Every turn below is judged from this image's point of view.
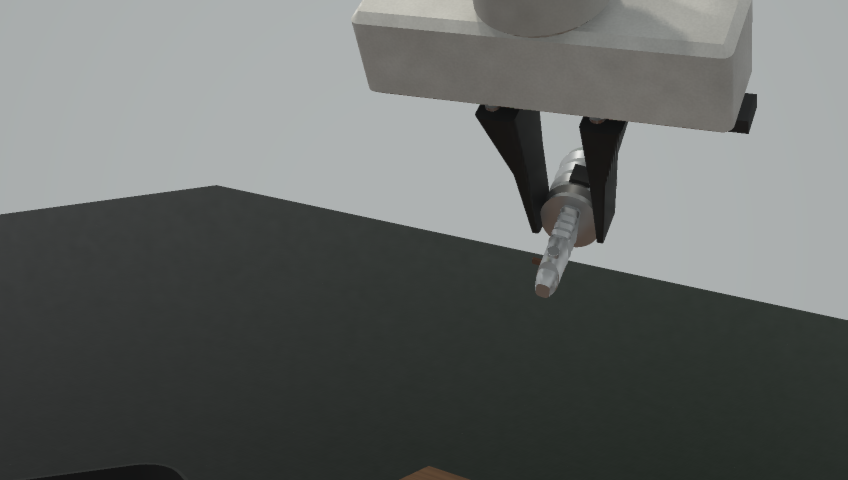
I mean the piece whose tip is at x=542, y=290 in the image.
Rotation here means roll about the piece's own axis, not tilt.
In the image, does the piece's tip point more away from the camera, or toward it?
Toward
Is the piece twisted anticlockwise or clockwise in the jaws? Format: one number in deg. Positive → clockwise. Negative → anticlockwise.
11
